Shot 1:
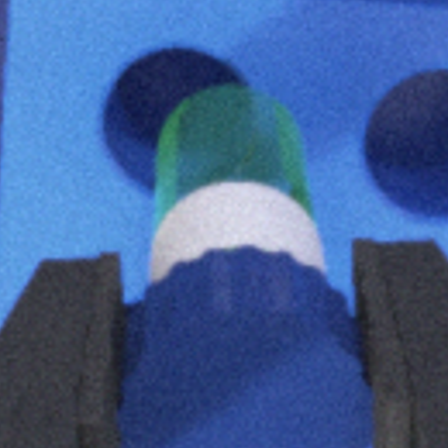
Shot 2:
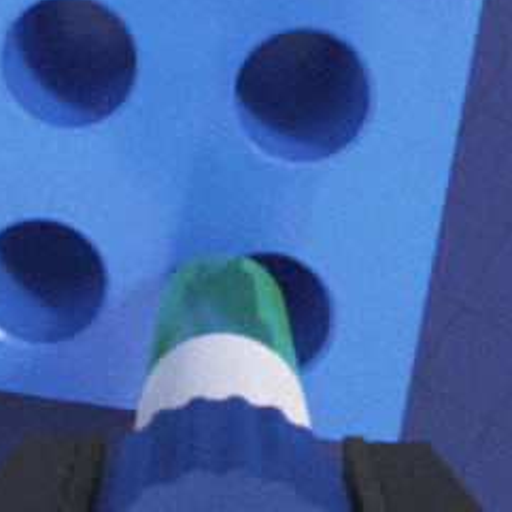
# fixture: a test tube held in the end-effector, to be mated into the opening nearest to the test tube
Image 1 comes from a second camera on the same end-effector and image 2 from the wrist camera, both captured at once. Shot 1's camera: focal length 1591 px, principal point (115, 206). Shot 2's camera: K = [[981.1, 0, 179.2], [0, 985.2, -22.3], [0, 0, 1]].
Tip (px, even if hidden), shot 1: (230, 151)
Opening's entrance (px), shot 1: (177, 123)
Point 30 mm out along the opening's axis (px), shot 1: (170, 175)
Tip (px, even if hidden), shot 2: (221, 314)
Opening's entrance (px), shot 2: (265, 318)
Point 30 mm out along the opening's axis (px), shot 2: (279, 442)
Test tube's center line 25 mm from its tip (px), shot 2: (222, 386)
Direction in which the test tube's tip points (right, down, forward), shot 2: [0.04, 0.00, 1.00]
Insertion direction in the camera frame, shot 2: [0.03, -0.15, 0.99]
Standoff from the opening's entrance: 5 mm
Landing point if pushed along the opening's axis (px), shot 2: (221, 298)
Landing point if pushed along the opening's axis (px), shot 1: (230, 143)
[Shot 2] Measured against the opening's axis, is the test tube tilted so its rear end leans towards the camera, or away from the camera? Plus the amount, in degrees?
9 degrees towards
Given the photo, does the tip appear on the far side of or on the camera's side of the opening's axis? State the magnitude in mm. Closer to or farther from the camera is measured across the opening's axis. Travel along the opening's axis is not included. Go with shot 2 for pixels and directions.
4 mm to the camera's side
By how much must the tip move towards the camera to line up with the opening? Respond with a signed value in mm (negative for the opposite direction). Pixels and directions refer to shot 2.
-4
